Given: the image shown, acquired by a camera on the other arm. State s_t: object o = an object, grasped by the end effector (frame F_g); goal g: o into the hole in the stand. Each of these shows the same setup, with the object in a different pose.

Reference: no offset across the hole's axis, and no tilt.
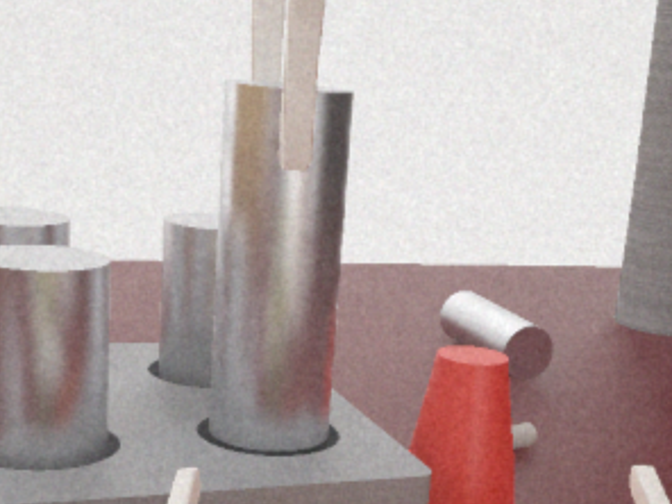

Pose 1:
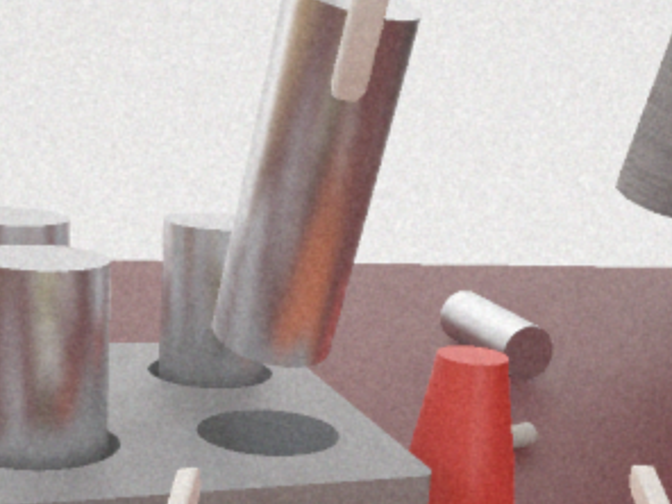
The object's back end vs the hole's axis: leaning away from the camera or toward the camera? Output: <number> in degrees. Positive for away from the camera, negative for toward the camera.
-14
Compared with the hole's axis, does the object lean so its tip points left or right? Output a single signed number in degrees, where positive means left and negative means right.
9
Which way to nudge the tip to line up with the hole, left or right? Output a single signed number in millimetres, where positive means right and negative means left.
0.5
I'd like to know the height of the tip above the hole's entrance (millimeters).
19.4 mm

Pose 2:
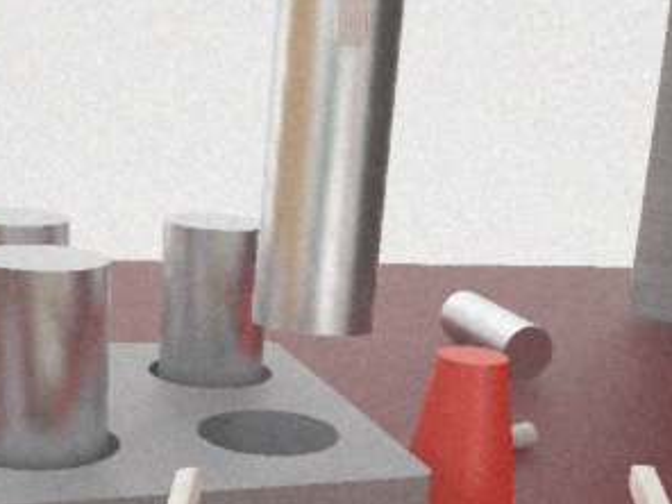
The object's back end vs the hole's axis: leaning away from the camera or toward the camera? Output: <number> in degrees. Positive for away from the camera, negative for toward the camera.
5
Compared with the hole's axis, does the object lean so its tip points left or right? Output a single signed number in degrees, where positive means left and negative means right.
1
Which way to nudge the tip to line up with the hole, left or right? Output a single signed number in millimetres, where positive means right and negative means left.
-7.3
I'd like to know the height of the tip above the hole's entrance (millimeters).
22.3 mm

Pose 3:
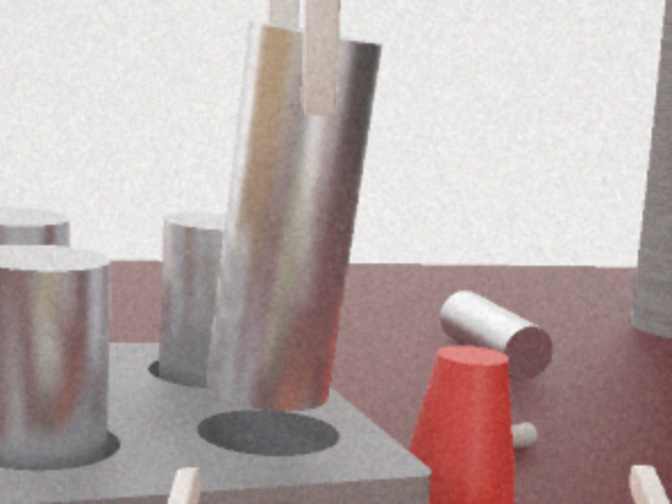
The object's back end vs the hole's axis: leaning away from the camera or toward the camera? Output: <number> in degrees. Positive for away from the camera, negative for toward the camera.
-2
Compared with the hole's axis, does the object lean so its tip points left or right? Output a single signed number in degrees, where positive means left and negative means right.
4
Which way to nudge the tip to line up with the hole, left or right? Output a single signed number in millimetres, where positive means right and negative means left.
0.7
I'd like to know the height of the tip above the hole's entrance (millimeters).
10.3 mm

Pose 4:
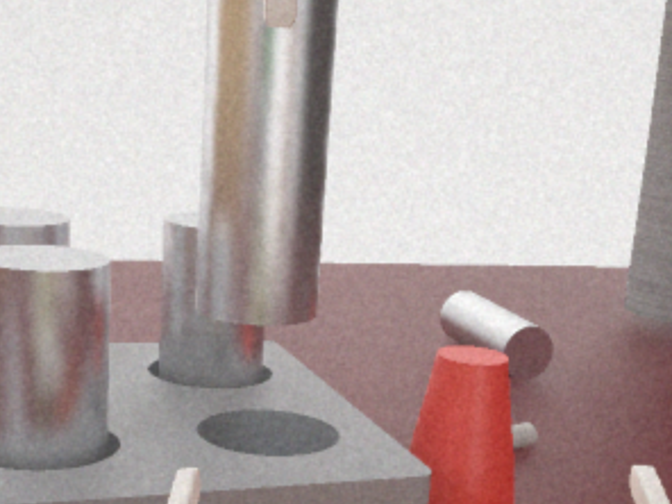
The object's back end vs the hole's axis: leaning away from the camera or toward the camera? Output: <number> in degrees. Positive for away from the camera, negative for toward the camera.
0
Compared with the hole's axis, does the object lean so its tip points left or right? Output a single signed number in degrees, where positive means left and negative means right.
0
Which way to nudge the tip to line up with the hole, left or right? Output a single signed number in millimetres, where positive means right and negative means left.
3.9
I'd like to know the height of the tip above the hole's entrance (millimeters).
24.1 mm

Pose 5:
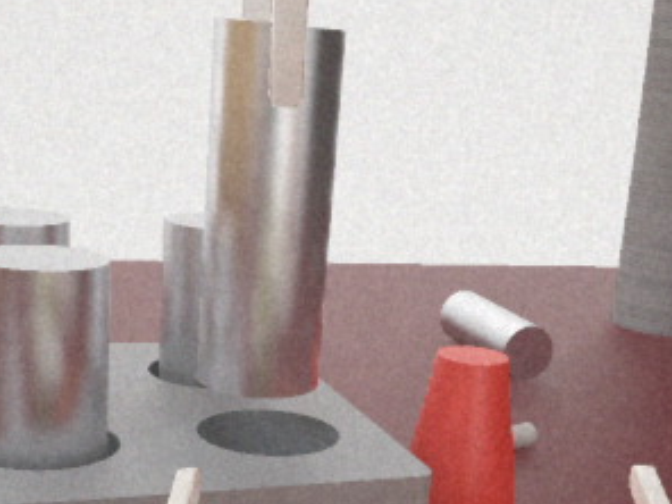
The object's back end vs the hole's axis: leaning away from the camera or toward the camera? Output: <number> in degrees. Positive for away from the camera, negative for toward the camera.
-1
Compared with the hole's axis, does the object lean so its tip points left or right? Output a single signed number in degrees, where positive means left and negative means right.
0
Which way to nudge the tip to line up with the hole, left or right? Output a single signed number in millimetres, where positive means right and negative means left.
2.9
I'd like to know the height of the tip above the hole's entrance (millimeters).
11.0 mm

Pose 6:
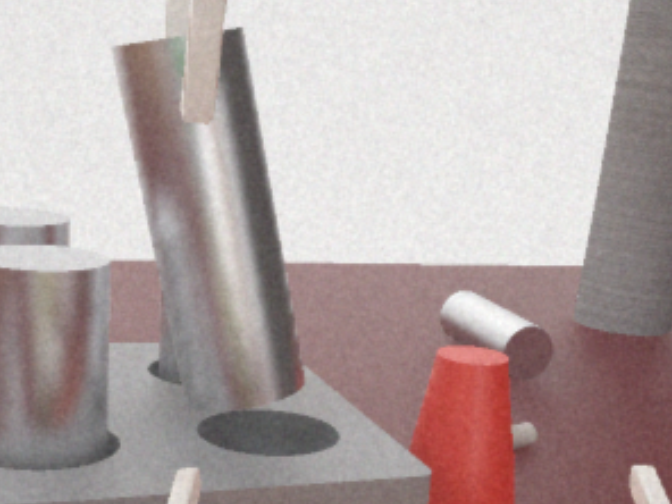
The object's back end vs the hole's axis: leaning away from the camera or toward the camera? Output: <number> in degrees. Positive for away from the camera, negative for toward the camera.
0
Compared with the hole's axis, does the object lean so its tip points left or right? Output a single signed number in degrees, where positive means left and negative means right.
-13
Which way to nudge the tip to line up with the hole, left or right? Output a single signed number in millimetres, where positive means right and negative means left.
5.0
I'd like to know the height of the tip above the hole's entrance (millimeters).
8.9 mm
